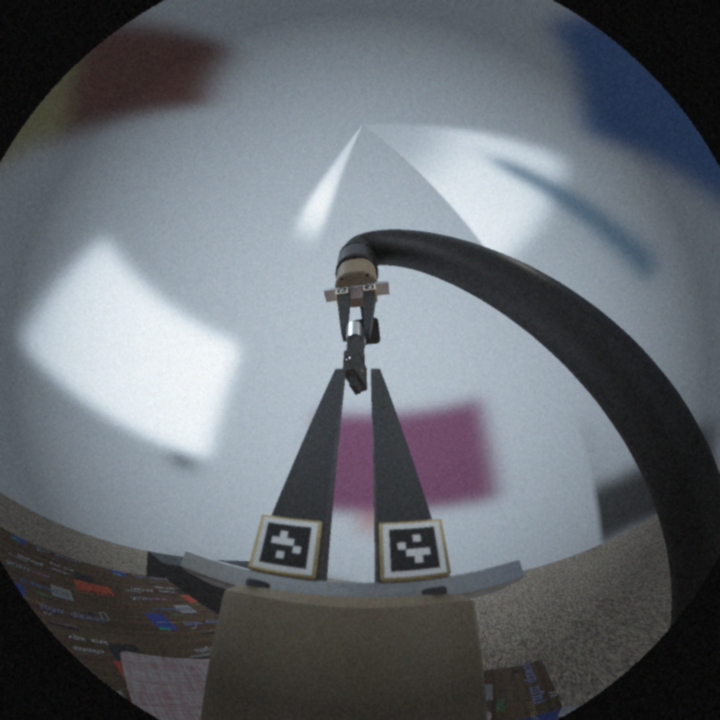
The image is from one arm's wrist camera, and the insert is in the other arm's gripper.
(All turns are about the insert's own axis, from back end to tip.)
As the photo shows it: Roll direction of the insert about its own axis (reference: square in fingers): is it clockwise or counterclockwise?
Counterclockwise
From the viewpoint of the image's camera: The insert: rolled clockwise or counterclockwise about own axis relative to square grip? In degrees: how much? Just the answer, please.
Counterclockwise, 16°
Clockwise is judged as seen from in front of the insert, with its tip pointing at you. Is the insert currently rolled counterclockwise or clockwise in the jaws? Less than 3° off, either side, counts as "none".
Counterclockwise
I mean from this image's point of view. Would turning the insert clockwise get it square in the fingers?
Yes
